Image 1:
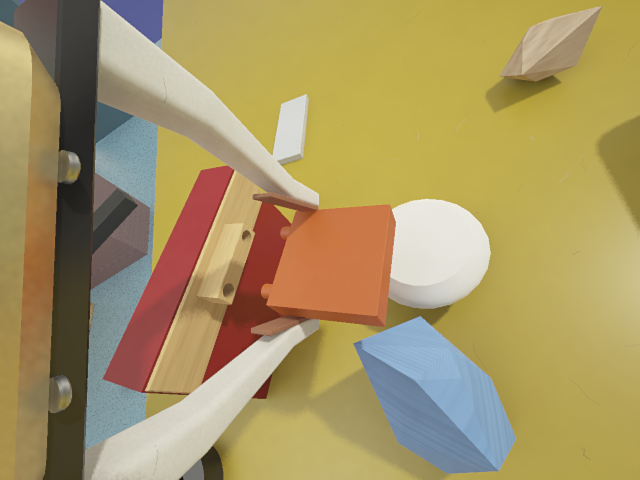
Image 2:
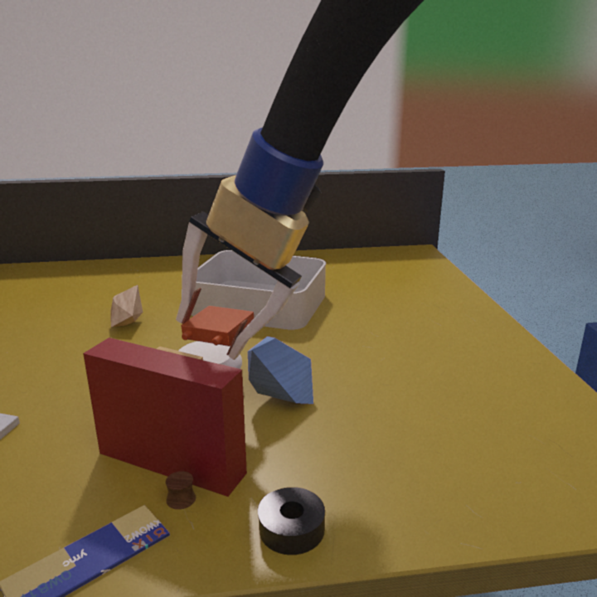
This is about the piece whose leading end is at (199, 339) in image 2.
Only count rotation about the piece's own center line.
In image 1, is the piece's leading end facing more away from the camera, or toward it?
Away
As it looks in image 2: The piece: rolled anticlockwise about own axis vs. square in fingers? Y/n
Yes
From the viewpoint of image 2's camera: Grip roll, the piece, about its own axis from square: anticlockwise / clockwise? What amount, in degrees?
Anticlockwise, 29°
